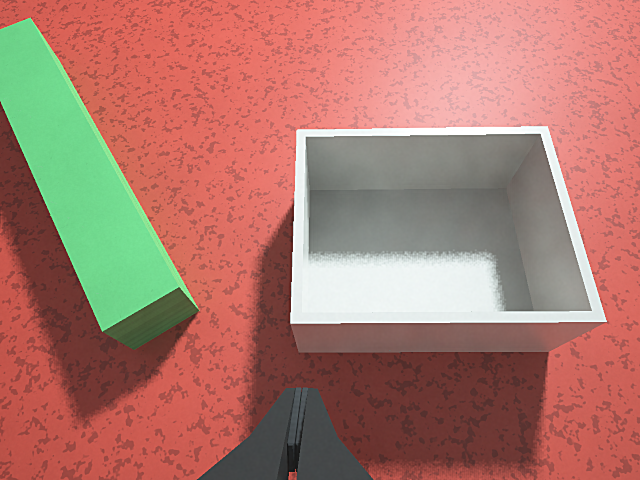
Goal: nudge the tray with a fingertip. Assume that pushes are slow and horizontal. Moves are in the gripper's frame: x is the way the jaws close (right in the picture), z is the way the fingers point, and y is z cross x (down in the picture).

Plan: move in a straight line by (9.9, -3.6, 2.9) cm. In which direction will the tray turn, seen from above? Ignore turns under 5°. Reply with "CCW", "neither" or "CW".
CCW

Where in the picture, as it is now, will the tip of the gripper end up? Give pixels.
(561, 276)
